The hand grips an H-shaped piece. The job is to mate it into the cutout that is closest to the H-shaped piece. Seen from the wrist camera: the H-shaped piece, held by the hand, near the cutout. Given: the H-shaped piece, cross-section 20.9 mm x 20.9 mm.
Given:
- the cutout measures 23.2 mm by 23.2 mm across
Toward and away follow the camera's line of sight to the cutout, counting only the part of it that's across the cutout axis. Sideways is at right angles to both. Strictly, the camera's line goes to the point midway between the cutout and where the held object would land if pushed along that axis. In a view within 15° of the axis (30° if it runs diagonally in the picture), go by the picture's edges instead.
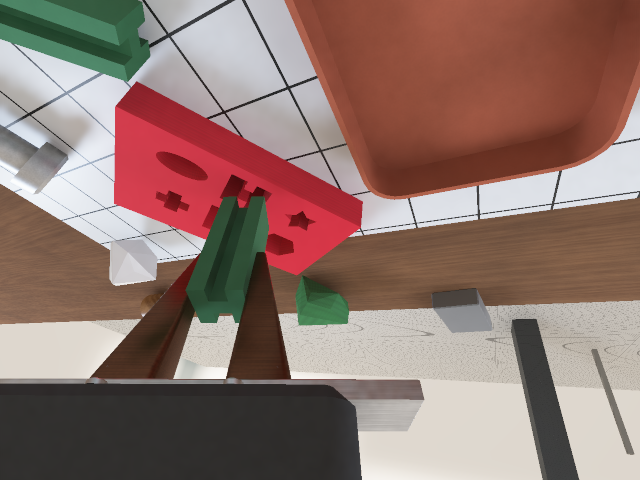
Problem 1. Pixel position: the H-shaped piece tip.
(247, 213)

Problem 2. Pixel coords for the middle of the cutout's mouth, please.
(245, 195)

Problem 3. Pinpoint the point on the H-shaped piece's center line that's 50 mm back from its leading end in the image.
(226, 285)

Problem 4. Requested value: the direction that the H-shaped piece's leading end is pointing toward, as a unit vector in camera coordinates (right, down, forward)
[0.01, -0.67, 0.75]

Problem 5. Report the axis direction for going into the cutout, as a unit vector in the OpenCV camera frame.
[0.14, -0.82, 0.55]

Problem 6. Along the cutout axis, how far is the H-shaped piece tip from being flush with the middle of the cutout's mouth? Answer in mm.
12 mm

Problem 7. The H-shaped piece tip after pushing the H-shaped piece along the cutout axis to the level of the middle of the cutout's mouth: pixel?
(253, 195)

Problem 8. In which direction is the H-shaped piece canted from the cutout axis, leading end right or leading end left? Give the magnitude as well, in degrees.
left, 1 degree

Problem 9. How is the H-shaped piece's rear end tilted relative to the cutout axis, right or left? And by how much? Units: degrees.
right, 1 degree

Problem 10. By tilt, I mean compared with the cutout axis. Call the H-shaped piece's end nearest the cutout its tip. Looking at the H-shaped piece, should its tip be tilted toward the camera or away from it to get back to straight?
toward

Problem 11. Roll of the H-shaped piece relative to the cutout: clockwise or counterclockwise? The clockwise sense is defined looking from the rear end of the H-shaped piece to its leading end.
counterclockwise

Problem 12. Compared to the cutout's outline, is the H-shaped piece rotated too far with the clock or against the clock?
against

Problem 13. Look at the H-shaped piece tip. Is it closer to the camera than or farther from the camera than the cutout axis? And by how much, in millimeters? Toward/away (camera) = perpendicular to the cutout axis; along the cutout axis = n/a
closer, 2 mm

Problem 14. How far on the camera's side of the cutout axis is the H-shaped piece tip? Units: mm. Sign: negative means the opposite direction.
2

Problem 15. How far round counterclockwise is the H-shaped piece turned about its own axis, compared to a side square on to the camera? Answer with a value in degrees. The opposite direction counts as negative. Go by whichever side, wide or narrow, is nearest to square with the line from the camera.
22
